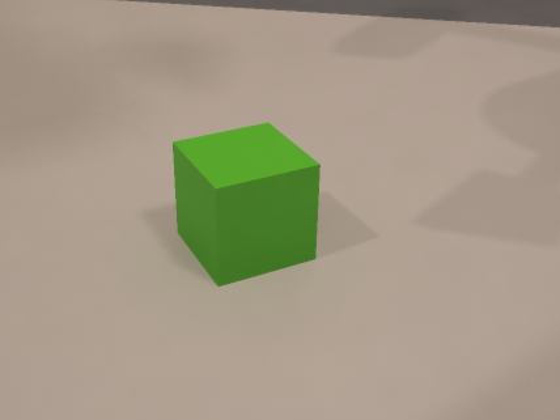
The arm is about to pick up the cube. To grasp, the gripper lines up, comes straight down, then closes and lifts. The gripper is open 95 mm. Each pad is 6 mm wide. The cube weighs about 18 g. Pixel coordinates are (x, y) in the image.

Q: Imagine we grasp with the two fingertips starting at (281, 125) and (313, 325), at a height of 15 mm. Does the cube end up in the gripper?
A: Yes
